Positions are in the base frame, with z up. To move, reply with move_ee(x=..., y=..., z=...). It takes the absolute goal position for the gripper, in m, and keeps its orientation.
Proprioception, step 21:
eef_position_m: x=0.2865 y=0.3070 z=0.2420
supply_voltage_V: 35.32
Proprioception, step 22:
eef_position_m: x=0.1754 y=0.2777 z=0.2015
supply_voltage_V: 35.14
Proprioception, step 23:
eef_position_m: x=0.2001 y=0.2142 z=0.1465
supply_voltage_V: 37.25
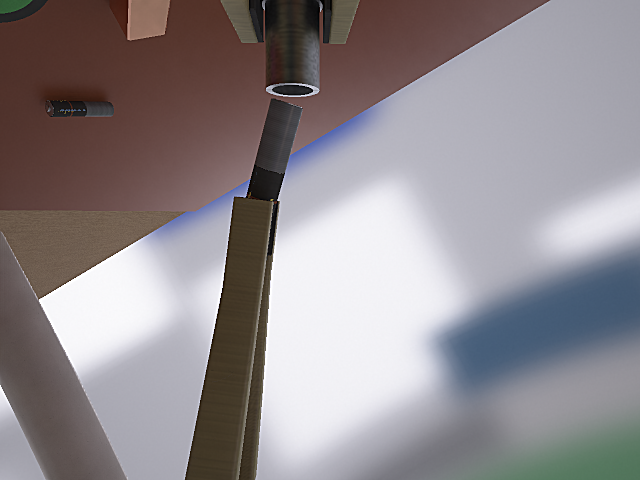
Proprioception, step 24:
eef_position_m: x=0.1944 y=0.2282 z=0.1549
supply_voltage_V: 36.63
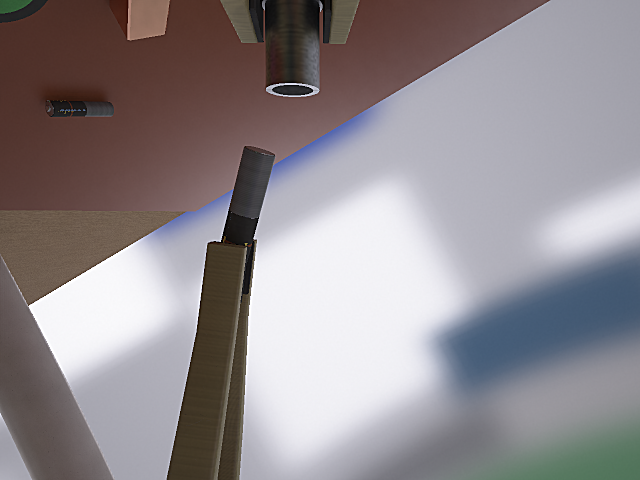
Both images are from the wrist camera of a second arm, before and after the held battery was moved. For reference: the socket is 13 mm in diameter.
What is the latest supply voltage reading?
36.63 V
